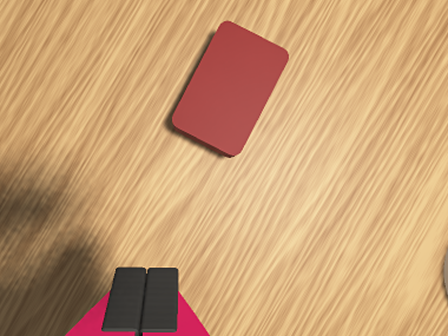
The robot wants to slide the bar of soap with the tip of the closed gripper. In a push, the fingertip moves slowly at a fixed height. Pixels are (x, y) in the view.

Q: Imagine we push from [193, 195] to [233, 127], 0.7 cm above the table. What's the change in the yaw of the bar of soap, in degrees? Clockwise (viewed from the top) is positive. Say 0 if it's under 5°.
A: -17
